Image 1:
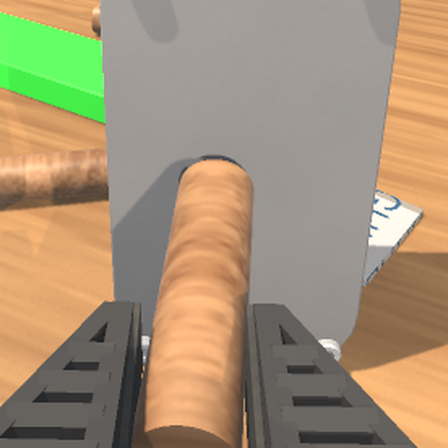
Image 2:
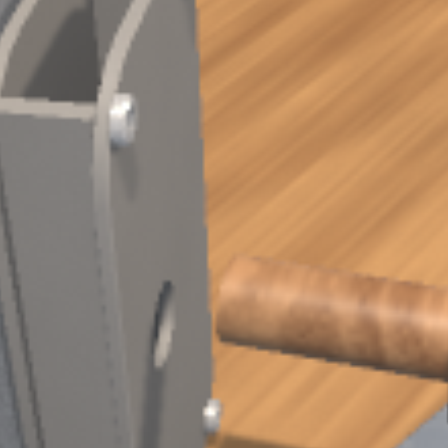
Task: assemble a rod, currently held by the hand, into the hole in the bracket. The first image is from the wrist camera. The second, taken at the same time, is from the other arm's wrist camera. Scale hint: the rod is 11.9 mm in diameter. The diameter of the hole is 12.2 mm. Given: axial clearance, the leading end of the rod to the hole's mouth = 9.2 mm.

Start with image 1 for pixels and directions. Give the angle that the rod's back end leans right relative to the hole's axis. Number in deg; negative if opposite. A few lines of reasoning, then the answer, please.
Tip at (216, 190)
30 mm back along its center line: (198, 343)
If it were straight, that would be at (220, 344)
The difference has a component of 22.6 px left
At about 8.17 px/mm, that's 22.6 / 8.17 = 2.8 mm
Its back end leans asin(2.8 / 30) = 5° that way, so its tip points right
So: -5
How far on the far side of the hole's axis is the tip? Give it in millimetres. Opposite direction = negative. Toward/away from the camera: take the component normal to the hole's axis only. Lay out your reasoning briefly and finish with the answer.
Image 1: tip at (216, 190), hole at (213, 183)
Image 2: tip at (229, 298), hole at (163, 324)
Let g be the gap along the axis, d the offset away from image 1's camera, and s the offset to the right in image 1
s ≈ 0.5 mm
In image 1 it looks 1.1 mm out along the axis: 0.61 g + 0.79 d = 1.1
In image 2 it looks 8.2 mm out along the axis: 0.98 g + 0.14 d + 0.15 s = 8.2
Solving: g = 9.1 mm, d = -5.6 mm
So: -5.6
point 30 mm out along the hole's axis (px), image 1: (216, 320)
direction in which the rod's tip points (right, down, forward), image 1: [0.11, -0.43, 0.90]
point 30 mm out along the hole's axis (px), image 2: (385, 348)
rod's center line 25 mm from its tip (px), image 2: (417, 330)
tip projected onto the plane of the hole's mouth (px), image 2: (161, 291)
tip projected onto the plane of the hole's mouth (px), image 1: (215, 156)
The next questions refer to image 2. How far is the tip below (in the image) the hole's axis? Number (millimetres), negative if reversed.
-4.4
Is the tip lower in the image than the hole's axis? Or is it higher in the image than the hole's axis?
higher
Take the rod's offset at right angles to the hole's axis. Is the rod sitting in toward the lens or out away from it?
in
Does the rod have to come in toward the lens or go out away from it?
out
